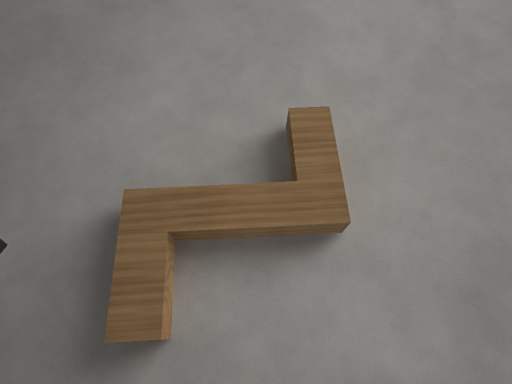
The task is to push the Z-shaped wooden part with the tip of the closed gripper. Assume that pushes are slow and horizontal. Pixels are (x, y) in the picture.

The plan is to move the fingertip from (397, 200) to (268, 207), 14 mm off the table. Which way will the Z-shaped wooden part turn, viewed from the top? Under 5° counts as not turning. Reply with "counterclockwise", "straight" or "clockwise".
straight
